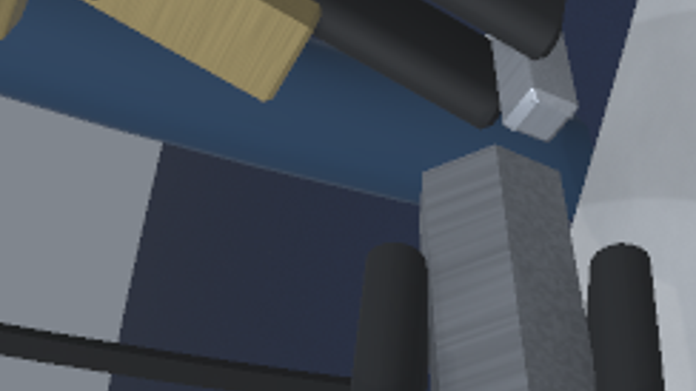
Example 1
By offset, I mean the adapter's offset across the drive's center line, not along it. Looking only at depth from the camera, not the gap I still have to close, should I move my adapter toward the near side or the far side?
Toward the far side.
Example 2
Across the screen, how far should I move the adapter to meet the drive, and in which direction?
9.9 mm to the right
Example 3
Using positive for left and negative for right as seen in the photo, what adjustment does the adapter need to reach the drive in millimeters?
-9.9 mm
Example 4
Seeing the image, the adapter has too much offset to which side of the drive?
The left
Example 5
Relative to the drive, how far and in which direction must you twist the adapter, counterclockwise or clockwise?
Twist it 34° counterclockwise.
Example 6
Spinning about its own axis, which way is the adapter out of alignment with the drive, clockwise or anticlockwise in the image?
It's out clockwise.
